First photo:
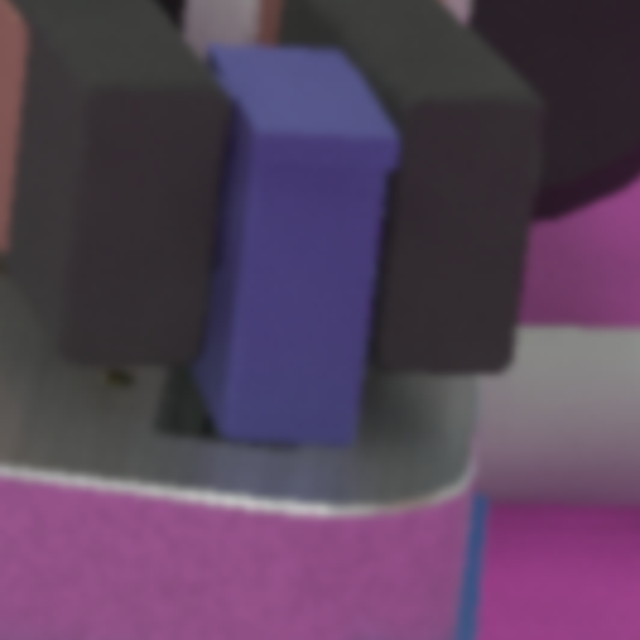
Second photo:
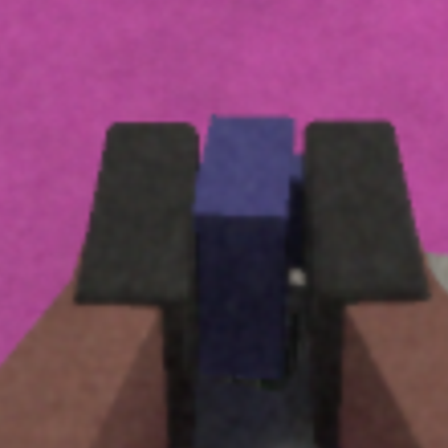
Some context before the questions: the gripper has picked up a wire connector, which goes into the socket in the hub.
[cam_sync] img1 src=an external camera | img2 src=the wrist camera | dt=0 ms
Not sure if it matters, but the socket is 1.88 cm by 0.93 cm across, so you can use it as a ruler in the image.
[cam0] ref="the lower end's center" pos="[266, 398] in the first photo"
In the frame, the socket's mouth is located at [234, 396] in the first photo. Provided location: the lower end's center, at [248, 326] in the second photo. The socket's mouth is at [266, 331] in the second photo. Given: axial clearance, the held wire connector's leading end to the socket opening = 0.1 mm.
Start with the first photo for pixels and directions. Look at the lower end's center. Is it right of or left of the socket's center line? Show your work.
Lower end at [266, 398], socket at [234, 396]
Gap along the axis ≈ 0.1 mm
Pushed straight in, it lands at [265, 400]
Its miss has a component of 31.3 px right
Scale that way ≈ 15.66 px/mm
Offset = 31.3 / 15.66 = 2.0 mm
Answer: right

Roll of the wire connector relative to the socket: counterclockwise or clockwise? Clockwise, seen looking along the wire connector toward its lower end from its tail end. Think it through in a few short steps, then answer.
Across its lower end, its midline runs from [200, 394] to [331, 401]
Matched to the socket, that would run from [200, 389] to [332, 406]
So it's rolled about 13° counterclockwise
Answer: counterclockwise
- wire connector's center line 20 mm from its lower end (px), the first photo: [299, 102]
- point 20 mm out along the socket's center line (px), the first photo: [267, 100]
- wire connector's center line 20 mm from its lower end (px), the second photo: [246, 169]
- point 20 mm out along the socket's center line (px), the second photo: [265, 173]
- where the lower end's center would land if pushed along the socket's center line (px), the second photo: [248, 327]
